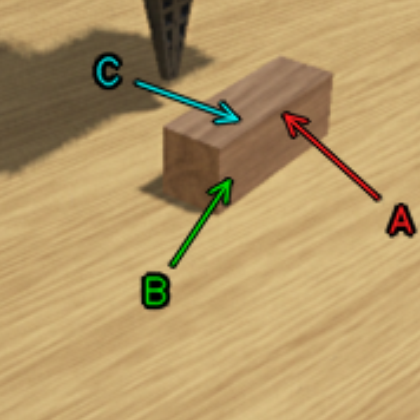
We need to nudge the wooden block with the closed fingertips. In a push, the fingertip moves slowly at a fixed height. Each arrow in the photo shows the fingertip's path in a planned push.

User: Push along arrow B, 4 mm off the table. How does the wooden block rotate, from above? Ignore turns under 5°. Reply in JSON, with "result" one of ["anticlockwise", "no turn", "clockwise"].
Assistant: {"result": "no turn"}
